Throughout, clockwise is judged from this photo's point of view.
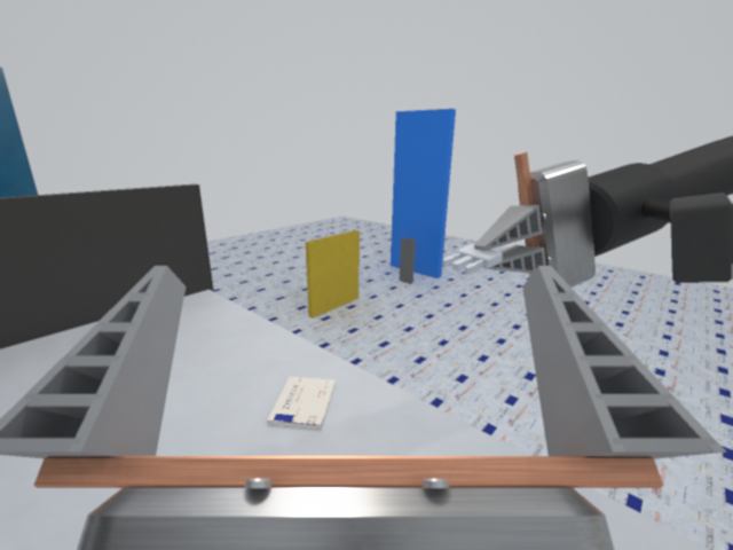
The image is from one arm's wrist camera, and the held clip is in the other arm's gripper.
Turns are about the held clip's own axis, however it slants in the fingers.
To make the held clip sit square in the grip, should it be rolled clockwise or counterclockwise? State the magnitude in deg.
Counterclockwise, 12°

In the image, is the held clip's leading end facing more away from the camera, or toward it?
Toward
